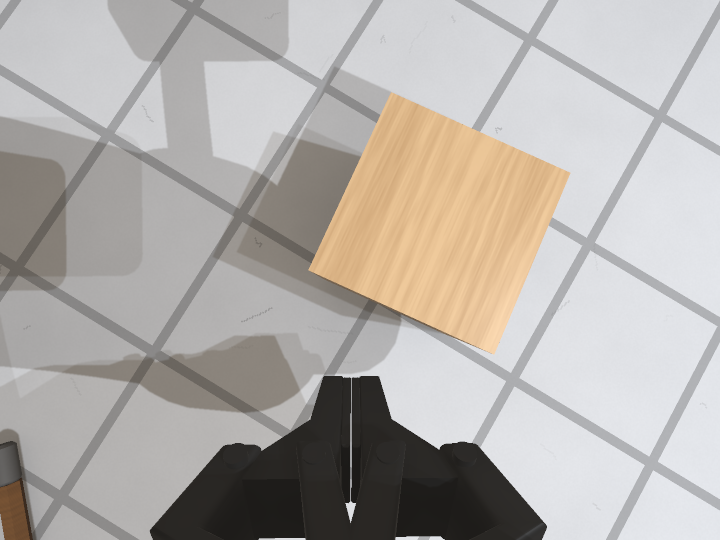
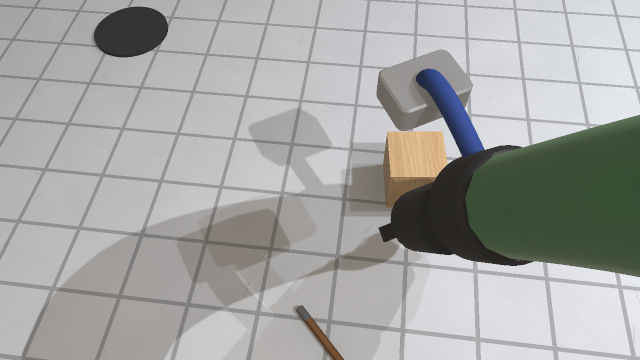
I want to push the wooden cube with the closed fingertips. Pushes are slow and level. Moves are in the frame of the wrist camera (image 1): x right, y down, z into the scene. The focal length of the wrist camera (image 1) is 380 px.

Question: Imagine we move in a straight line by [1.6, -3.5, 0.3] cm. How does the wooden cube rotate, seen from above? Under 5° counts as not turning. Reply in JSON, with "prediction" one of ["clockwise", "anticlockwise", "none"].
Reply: {"prediction": "none"}

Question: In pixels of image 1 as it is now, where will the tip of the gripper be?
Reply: [409, 273]

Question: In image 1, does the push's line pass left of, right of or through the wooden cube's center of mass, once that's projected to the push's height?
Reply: Through it
